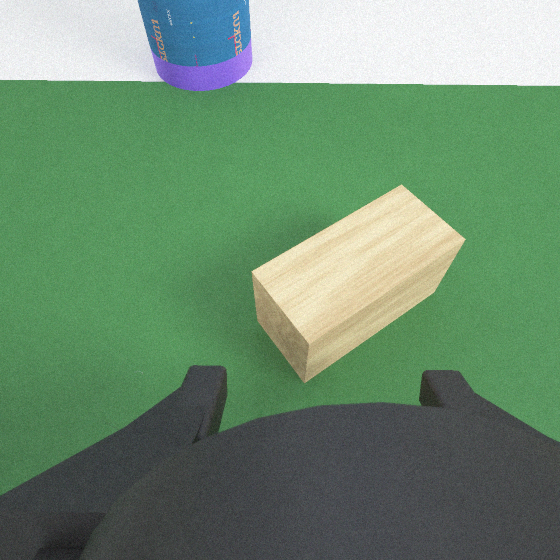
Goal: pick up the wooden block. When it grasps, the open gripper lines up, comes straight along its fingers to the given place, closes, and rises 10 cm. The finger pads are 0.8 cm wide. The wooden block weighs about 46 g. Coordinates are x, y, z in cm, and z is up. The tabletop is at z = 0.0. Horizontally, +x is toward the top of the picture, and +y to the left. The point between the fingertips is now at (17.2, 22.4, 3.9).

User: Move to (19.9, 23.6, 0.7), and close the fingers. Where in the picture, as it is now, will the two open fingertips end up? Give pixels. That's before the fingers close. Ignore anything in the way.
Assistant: (210, 340) and (353, 343)

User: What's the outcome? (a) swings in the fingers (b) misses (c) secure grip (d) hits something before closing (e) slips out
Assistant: d

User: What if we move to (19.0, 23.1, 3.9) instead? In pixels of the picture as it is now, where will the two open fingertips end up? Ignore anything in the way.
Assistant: (209, 323) and (387, 326)

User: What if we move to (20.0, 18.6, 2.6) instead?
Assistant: (352, 314) and (512, 316)

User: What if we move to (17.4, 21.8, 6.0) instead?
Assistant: (243, 346) and (470, 350)
